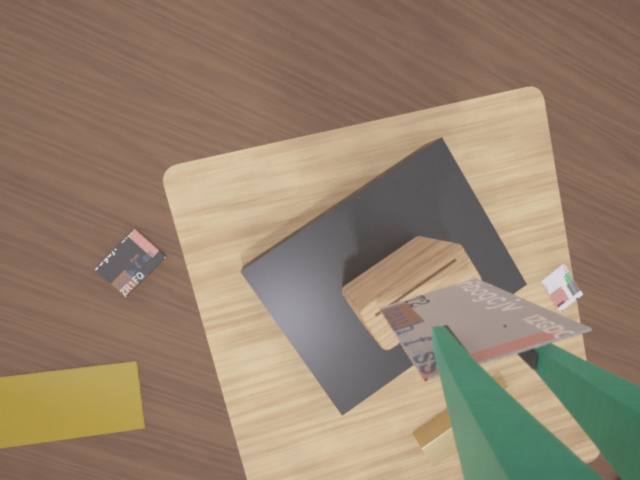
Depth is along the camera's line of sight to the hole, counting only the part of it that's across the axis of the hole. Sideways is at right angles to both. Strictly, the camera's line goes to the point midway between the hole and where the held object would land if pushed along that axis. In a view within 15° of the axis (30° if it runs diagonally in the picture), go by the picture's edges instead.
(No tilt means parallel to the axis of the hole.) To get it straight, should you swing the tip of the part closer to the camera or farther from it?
closer
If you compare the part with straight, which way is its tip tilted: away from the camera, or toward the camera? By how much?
Away from the camera, 6 degrees
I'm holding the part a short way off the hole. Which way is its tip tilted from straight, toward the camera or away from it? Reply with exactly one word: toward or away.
away
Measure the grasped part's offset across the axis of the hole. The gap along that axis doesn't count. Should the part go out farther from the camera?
No
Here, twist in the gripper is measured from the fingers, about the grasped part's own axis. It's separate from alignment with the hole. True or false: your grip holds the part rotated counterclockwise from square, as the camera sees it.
True
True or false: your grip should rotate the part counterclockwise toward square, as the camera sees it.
False
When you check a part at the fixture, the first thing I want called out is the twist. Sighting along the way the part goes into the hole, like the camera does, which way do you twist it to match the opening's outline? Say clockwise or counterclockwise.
counterclockwise
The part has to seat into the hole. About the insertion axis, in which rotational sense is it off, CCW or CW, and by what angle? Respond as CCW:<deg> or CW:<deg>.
CW:16
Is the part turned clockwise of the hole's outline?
Yes.
